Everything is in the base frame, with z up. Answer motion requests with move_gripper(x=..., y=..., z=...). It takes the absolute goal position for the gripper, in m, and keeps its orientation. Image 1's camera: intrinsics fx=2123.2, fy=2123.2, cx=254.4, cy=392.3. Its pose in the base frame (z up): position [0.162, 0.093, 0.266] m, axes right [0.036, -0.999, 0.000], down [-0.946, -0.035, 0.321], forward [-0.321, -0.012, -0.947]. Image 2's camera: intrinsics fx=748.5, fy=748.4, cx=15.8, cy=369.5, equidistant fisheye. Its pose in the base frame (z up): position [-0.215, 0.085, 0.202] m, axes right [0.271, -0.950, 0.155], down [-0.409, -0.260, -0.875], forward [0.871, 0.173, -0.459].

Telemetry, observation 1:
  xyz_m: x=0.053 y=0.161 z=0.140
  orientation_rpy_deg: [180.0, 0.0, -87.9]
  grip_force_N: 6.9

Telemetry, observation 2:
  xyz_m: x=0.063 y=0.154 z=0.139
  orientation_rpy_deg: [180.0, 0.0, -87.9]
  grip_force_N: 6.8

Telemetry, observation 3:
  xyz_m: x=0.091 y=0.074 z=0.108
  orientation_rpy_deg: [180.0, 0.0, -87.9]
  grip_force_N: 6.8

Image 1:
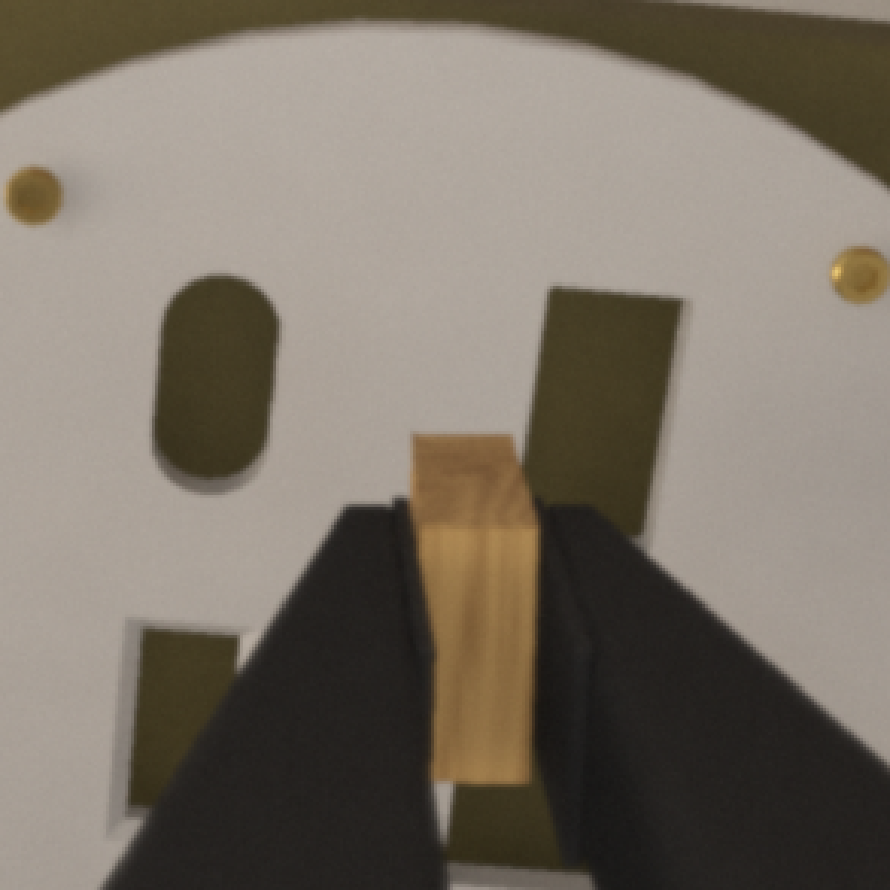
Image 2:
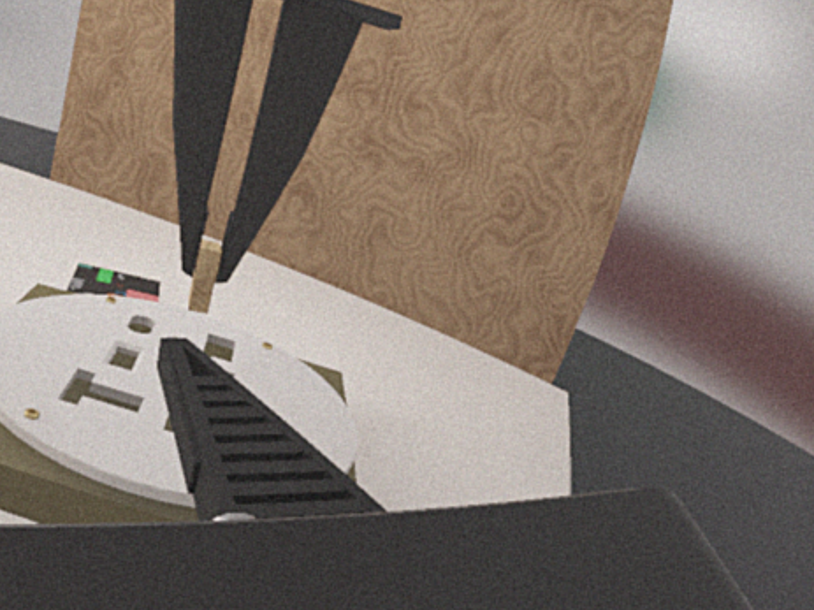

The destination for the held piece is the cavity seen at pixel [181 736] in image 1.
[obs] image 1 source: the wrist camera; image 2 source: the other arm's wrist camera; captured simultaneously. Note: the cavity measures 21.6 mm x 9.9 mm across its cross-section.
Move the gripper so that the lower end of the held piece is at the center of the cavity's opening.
move_gripper(x=0.062, y=0.098, z=0.090)
